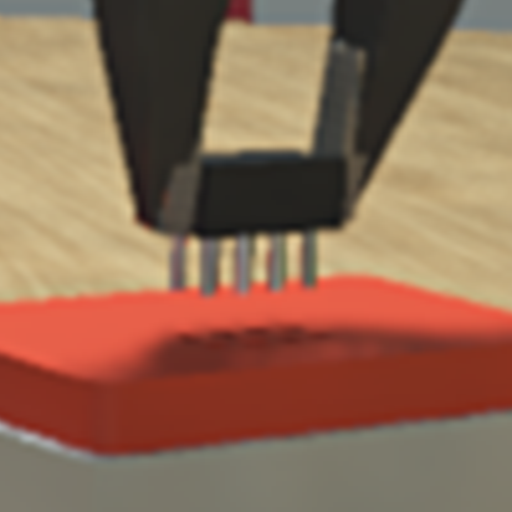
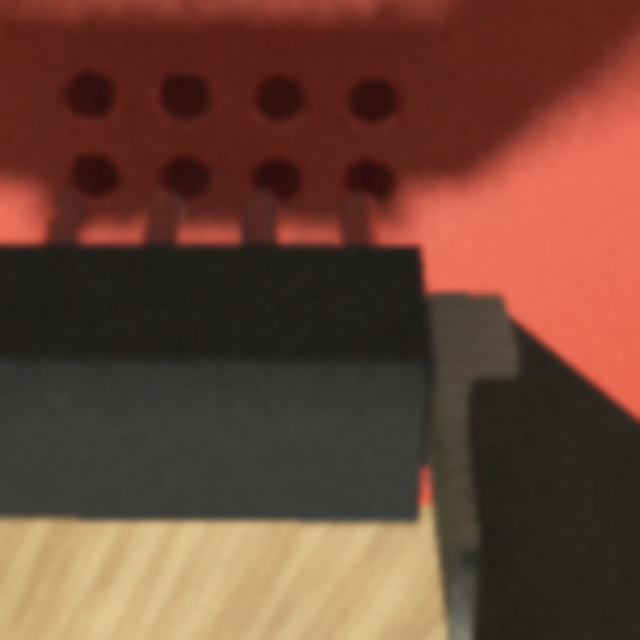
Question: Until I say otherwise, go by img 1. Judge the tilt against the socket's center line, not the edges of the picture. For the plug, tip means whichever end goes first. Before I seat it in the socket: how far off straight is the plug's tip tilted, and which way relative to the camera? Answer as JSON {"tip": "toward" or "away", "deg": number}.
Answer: {"tip": "toward", "deg": 3}
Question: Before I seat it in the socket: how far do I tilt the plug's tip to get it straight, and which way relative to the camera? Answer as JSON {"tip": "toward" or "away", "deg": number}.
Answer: {"tip": "away", "deg": 3}
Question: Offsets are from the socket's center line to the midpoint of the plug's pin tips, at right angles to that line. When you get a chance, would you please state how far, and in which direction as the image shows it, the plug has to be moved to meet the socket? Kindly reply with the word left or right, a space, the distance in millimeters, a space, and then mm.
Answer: right 2.8 mm
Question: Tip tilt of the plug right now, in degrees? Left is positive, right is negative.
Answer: -2°
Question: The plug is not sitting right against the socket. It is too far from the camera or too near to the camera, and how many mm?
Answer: Too far from the camera, by 5.0 mm.
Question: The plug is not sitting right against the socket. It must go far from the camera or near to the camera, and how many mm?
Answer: Near to the camera, by 5.0 mm.
